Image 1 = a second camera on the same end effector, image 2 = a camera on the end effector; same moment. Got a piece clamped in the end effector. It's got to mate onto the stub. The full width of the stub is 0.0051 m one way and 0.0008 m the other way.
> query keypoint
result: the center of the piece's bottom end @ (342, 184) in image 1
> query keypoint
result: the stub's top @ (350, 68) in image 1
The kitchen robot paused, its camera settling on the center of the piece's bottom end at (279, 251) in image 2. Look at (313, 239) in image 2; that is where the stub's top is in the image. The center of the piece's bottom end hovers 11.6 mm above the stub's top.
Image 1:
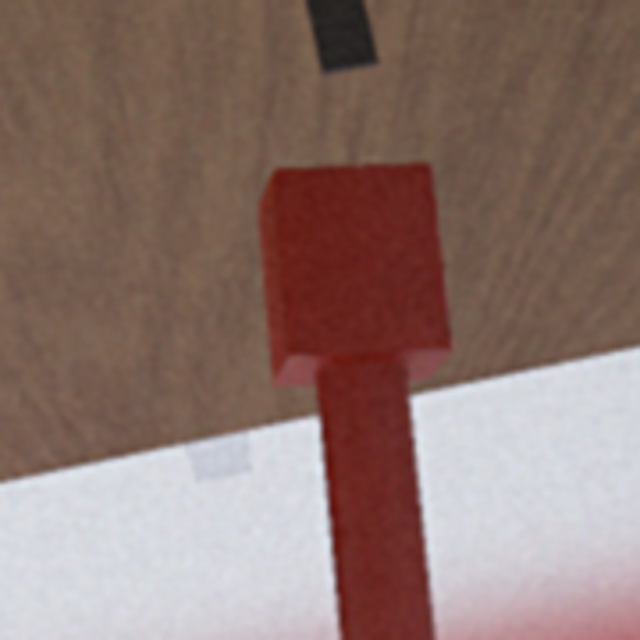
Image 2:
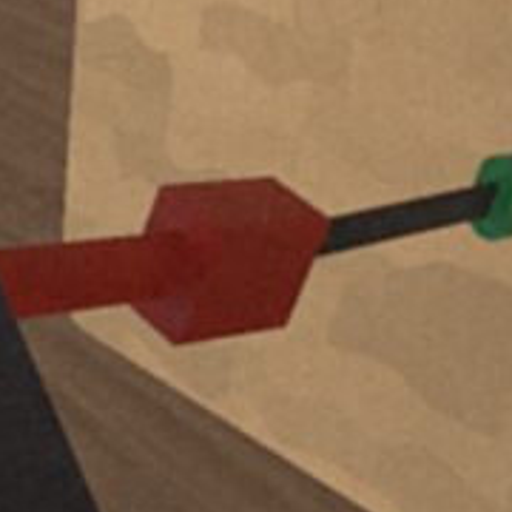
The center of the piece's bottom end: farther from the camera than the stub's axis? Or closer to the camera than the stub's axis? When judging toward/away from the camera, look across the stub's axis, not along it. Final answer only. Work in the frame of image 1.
closer
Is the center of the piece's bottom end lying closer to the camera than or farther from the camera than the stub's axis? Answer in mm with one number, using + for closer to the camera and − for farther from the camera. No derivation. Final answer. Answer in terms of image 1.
+6.6
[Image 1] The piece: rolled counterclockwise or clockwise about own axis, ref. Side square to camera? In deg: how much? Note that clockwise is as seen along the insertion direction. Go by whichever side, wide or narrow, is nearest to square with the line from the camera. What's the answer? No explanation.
clockwise, 13.4 deg
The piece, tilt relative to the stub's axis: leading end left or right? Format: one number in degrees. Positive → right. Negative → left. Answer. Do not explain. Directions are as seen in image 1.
+6.7
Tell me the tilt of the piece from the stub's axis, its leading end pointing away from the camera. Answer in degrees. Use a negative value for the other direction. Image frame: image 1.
+5.0
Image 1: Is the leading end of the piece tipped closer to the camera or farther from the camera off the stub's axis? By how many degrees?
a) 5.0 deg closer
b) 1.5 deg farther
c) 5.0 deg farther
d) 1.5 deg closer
c
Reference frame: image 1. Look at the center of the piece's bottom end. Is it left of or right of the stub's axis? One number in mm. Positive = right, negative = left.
-2.8
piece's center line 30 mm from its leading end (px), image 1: (378, 546)
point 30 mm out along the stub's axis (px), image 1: (430, 406)
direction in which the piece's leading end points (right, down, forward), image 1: [-0.05, -0.97, 0.23]
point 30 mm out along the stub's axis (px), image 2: (90, 290)
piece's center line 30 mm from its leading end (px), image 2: (53, 279)
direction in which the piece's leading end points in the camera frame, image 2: [0.79, 0.01, 0.61]
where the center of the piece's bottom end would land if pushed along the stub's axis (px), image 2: (361, 232)
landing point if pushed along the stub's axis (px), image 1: (311, 51)
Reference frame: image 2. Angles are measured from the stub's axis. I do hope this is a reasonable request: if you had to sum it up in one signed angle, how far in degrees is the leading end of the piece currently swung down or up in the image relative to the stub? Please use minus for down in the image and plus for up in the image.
-3.9°
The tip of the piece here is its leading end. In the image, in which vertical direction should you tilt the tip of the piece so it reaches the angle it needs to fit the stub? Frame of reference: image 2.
Up
